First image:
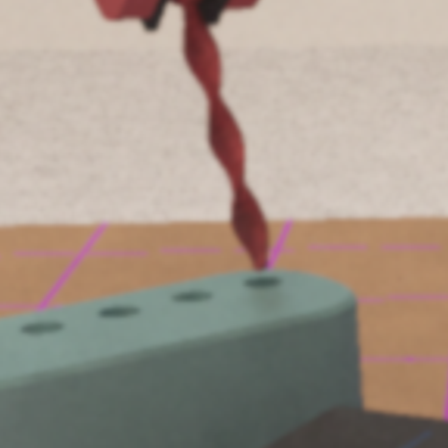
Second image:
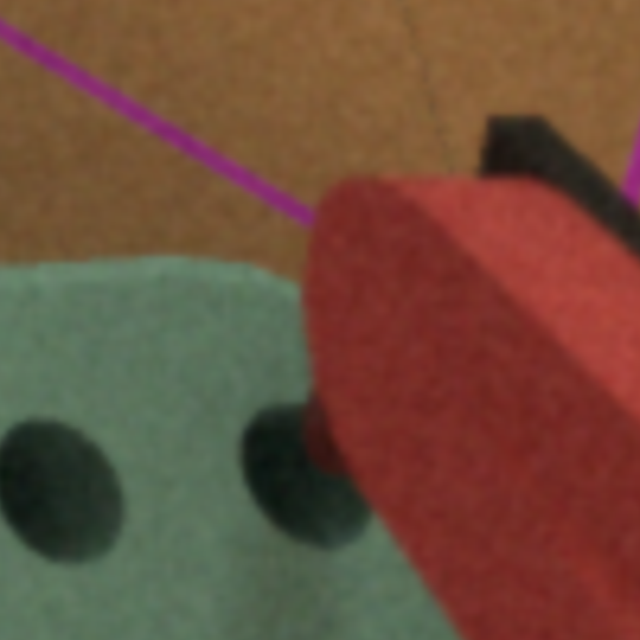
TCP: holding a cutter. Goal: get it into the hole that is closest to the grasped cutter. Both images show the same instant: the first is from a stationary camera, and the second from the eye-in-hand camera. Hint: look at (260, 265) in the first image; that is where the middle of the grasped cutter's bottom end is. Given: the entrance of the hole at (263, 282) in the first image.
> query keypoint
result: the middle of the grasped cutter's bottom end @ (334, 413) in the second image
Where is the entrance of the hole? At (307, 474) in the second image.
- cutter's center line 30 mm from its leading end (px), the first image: (199, 46)
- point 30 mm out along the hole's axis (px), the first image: (245, 52)
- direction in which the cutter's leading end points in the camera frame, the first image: [0.16, 0.88, 0.44]
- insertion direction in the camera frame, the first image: [0.00, 0.94, 0.33]
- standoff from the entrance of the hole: 1.6 mm
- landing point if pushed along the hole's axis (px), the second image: (313, 414)
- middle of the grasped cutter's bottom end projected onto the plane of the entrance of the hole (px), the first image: (261, 277)

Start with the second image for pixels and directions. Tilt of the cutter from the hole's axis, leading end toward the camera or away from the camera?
away

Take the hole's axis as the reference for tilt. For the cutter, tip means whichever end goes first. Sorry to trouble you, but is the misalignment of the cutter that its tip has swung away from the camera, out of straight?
Yes

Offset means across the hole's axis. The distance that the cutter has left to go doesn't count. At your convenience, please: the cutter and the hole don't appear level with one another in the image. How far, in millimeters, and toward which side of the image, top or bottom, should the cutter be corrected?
Toward the bottom, 2.1 mm

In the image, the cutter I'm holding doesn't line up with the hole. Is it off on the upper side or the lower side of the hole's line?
upper

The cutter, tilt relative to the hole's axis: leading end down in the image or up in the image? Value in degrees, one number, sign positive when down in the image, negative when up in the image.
+0.5

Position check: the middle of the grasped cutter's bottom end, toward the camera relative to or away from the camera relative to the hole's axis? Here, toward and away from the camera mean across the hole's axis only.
away

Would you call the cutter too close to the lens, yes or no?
No
